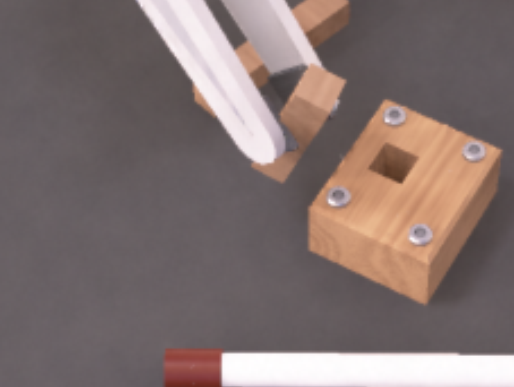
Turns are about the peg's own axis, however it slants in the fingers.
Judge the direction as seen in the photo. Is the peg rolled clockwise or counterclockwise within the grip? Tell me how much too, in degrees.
Counterclockwise, 21°
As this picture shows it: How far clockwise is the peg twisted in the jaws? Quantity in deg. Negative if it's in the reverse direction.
-21
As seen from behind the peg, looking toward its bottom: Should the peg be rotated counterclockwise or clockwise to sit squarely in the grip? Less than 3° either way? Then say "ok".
Clockwise
